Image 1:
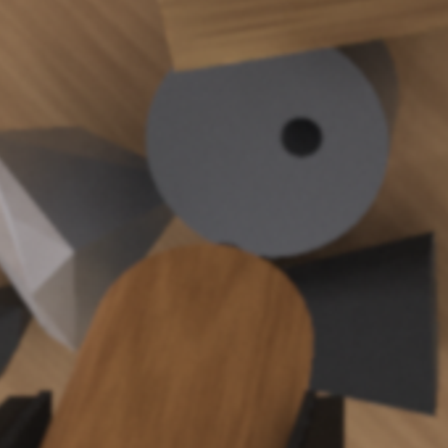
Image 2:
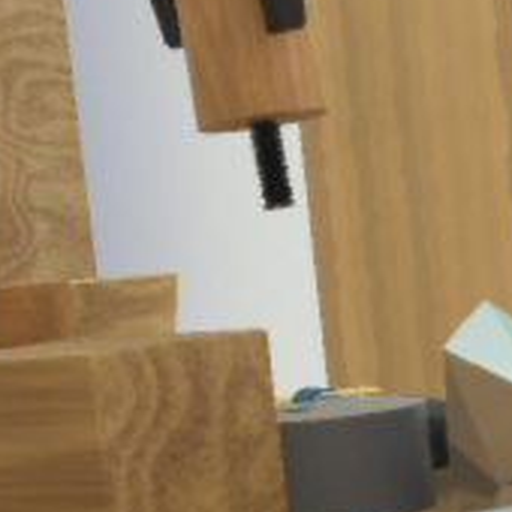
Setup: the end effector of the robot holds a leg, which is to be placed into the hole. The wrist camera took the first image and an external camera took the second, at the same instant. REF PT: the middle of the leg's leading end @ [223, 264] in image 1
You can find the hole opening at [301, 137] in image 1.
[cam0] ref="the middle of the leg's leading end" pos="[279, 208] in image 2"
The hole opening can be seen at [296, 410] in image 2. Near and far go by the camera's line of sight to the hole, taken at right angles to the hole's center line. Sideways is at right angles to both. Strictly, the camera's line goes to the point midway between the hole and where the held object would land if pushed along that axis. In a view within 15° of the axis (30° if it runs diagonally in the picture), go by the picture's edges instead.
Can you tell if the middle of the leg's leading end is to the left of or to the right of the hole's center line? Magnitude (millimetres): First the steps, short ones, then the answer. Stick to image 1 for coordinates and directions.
Tip at [223, 264], hole at [301, 137]
Gap along the axis ≈ 47.9 mm
Pushed straight in, it lands at [283, 131]
Its miss has a component of 18.4 px to the left
Scale that way ≈ 4.94 px/mm
Offset = 18.4 / 4.94 = 3.7 mm
Answer: left, 3.7 mm
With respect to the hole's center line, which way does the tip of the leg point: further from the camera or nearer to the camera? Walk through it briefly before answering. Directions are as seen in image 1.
Tip at [223, 264]
30 mm back along its center line: [189, 392]
If it were straight, that would be at [164, 394]
The difference has a component of 9.8 px nearer to the camera
At about 7.0 px/mm, that's 9.8 / 7.0 = 1.4 mm
Its rear end leans asin(1.4 / 30) = 3° that way, so its tip points further from the camera
Answer: further
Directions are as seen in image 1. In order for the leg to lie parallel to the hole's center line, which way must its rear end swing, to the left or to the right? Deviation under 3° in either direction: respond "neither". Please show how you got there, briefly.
Tip at [223, 264]
30 mm back along its center line: [189, 392]
If it were straight, that would be at [164, 394]
The difference has a component of 22.0 px to the right
At about 7.75 px/mm, that's 22.0 / 7.75 = 2.8 mm
Its rear end leans asin(2.8 / 30) = 5° that way, so its tip points to the left
Answer: left
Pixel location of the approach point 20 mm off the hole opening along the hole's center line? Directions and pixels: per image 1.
[281, 185]
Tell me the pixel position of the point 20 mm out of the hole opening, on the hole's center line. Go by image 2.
[286, 326]
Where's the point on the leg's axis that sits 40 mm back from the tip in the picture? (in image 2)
[247, 37]
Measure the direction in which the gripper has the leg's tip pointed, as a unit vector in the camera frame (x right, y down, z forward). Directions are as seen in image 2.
[0.17, 0.98, 0.08]
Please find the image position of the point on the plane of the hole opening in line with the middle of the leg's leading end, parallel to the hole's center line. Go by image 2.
[302, 411]
